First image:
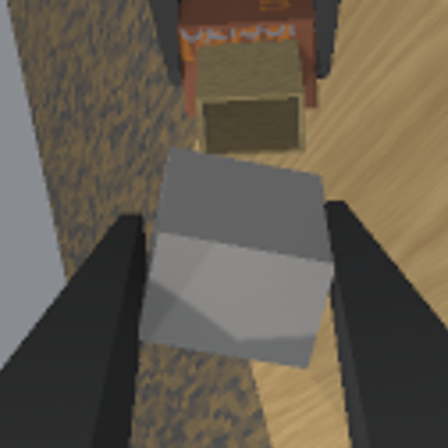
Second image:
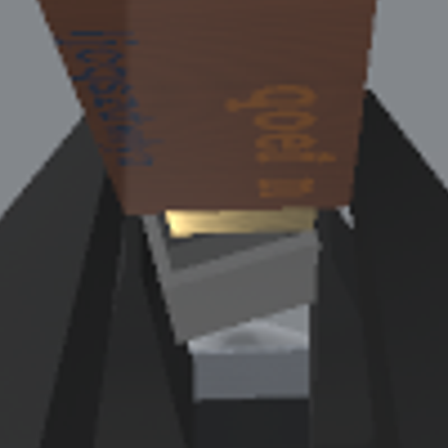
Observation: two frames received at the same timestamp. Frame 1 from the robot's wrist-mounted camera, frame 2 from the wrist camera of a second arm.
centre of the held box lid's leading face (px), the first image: (235, 207)
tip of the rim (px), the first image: (251, 126)
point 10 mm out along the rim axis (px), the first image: (252, 156)
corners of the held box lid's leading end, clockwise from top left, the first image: (170, 145), (320, 174), (296, 267), (150, 240)
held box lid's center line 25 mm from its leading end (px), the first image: (235, 294)
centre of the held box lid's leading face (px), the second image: (225, 214)
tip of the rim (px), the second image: (242, 190)
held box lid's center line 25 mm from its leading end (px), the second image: (233, 271)
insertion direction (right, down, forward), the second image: [0.01, -0.40, -0.92]
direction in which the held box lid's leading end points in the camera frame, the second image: [0.00, -0.49, -0.87]
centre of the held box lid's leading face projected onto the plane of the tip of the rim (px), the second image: (218, 171)
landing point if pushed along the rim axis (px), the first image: (234, 141)

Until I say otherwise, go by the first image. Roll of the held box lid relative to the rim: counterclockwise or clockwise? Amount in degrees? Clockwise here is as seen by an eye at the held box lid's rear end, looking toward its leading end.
clockwise, 15°

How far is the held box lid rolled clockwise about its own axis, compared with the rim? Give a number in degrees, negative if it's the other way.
15

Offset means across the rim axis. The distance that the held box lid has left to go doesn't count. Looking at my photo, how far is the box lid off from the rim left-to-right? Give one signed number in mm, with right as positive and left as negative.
-2.9 mm

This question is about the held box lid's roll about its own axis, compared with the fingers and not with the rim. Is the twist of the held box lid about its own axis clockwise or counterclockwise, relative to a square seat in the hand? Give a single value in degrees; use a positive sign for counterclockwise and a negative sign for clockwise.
-15

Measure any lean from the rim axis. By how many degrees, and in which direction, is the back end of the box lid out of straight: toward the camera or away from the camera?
5°, toward the camera

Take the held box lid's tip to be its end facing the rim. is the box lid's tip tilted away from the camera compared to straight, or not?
yes

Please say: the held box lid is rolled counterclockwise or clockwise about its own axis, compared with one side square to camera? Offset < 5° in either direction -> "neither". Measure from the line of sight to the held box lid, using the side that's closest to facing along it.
clockwise

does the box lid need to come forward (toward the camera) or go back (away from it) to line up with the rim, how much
forward, 2.7 mm

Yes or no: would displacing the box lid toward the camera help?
Yes
